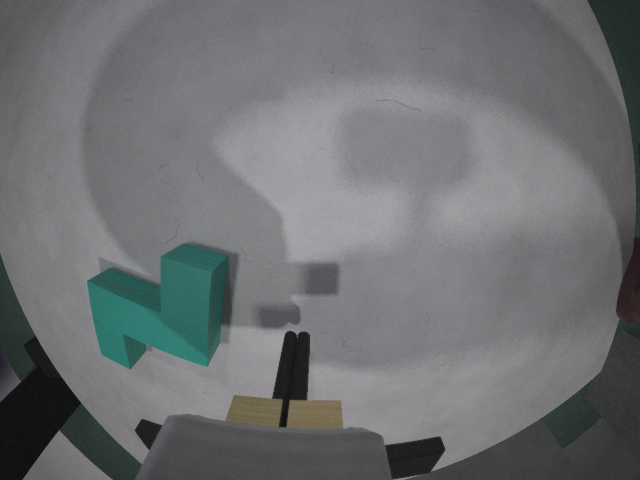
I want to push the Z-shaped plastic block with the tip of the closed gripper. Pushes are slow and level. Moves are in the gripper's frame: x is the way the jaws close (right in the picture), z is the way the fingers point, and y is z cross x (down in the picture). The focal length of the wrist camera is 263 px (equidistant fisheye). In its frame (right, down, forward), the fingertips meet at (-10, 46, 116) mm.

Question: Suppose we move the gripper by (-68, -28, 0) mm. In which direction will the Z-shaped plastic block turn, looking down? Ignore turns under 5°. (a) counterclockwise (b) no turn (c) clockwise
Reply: a

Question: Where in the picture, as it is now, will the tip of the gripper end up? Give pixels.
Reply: (158, 279)

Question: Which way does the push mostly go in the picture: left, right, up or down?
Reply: left

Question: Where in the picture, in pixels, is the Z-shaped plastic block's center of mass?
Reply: (150, 314)

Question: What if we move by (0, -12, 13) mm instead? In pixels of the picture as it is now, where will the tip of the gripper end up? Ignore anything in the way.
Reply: (299, 304)

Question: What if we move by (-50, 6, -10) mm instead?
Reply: (193, 353)

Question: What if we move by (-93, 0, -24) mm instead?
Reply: (110, 345)
